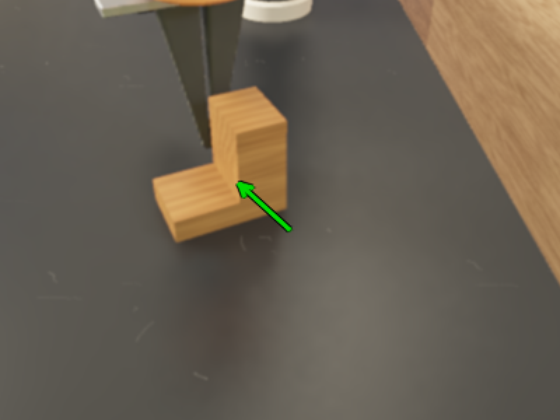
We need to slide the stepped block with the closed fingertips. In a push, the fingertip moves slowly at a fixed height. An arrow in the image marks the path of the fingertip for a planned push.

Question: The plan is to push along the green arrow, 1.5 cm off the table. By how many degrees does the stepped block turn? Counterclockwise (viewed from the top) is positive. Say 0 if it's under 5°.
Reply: 0
